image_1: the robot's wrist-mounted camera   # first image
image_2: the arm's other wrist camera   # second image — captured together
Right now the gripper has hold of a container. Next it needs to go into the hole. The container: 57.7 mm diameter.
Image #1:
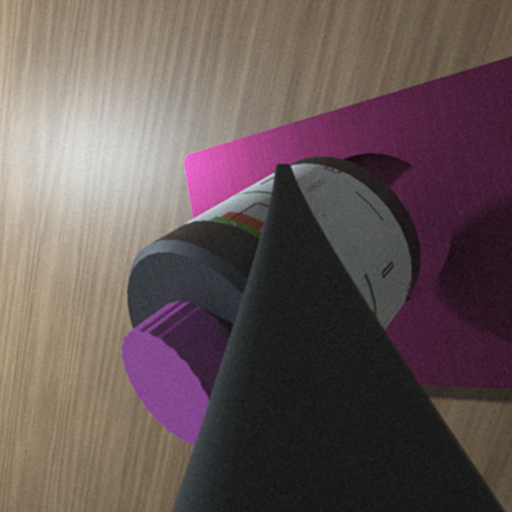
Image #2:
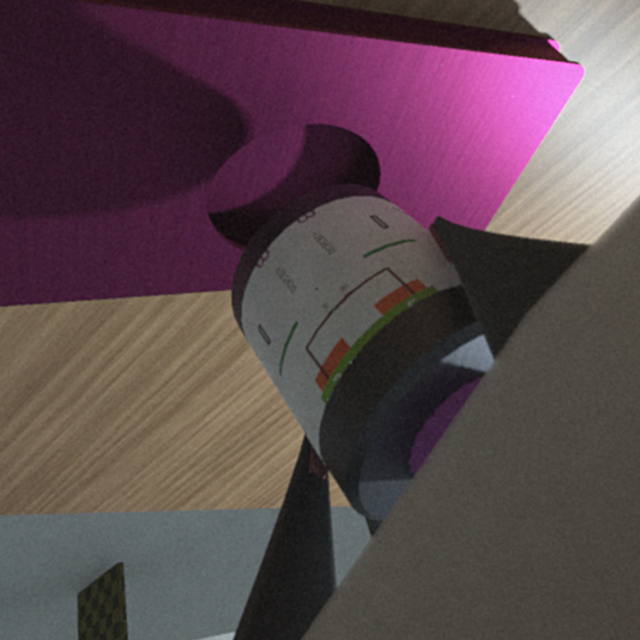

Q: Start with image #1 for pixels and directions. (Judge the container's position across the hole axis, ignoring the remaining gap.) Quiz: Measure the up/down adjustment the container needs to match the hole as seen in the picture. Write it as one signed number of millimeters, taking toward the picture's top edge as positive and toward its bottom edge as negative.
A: -0.9 mm
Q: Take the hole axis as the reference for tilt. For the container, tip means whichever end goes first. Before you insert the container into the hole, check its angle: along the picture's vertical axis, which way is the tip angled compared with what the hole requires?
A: Up
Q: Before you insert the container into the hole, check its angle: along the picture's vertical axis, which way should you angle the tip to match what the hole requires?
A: Down
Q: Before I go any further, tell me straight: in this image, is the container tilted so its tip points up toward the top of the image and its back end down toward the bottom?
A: Yes
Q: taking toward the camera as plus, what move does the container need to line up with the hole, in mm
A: -1.0 mm
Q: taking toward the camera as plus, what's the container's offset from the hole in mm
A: +1.0 mm
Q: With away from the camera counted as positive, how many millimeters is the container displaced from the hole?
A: -1.0 mm
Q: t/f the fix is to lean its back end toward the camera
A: true
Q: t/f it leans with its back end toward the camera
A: false
